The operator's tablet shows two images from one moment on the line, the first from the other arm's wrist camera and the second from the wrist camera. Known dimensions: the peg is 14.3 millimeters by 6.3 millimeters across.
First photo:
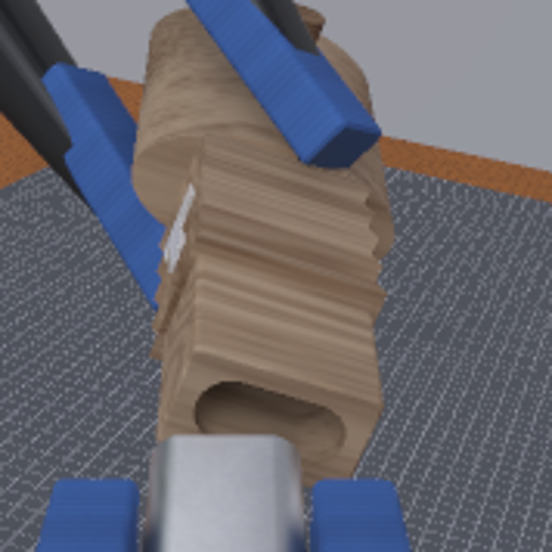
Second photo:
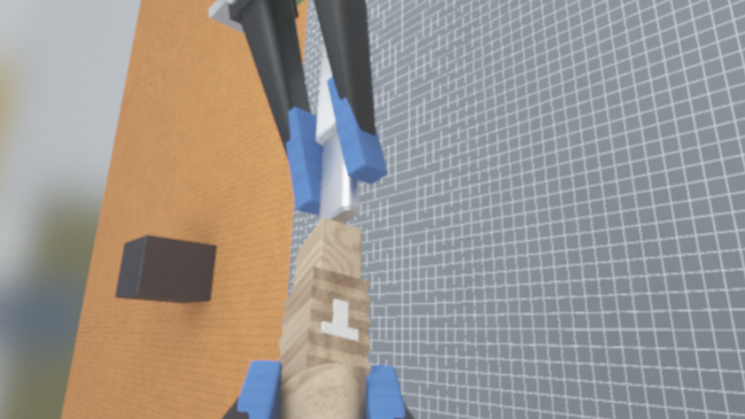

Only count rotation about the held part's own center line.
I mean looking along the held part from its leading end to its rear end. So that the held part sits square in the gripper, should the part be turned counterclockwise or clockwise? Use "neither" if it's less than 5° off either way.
clockwise
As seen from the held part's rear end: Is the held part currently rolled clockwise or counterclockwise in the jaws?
clockwise
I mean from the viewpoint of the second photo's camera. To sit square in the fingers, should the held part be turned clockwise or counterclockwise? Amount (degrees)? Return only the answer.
22.3° counterclockwise
